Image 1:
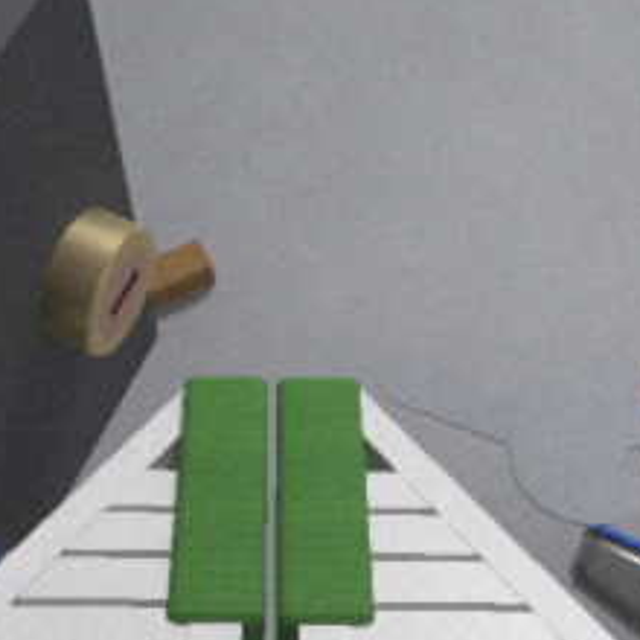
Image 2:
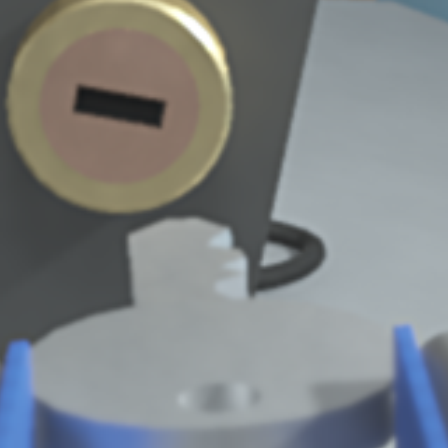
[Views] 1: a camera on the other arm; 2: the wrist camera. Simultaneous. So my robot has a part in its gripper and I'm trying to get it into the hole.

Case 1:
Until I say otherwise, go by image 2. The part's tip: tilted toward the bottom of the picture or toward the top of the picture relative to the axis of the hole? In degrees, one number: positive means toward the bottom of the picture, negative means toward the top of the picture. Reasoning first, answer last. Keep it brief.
Tip at [181, 234]
30 mm back along its center line: [215, 397]
If it were straight, that would be at [197, 410]
The difference has a component of 13.5 px toward the top of the picture
At about 18.52 px/mm, that's 13.5 / 18.52 = 0.7 mm
Its back end leans asin(0.7 / 30) = 1° that way, so its tip points toward the bottom of the picture
So: 1
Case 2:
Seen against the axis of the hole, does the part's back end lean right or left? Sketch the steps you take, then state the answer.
Tip at [181, 234]
30 mm back along its center line: [215, 397]
If it were straight, that would be at [197, 410]
The difference has a component of 18.3 px right
At about 19.74 px/mm, that's 18.3 / 19.74 = 0.9 mm
Its back end leans asin(0.9 / 30) = 2° that way, so its tip points left
So: Right
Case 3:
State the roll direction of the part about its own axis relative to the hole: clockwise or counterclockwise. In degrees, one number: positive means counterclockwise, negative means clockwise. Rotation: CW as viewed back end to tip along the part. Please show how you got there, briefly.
Across its tip, its midline runs from [165, 235] to [197, 233]
Matched to the hole, that would run from [165, 231] to [197, 237]
So it's rolled about 14° counterclockwise
So: 14
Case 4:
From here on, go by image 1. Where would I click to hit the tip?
[375, 365]
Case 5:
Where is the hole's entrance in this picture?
[124, 293]
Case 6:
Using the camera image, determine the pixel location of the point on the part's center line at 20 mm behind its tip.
[525, 421]
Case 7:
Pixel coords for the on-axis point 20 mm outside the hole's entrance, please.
[260, 351]
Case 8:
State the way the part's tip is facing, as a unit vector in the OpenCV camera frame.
[-0.91, -0.37, 0.19]
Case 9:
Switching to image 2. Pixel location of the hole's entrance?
[119, 106]
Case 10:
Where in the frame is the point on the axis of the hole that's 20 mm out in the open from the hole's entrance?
[118, 172]
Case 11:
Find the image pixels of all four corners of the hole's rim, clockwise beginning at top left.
[77, 83], [167, 100], [161, 129], [71, 112]
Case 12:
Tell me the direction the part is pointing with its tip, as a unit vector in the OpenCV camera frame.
[-0.05, -0.21, 0.98]
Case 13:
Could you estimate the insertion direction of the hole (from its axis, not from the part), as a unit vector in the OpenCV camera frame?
[-0.02, -0.23, 0.97]
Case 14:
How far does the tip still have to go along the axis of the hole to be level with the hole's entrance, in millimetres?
34.4 mm
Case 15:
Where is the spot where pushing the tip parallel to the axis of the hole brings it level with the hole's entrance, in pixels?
[170, 108]
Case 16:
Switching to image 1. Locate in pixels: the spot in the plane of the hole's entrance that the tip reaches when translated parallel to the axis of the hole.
[138, 267]
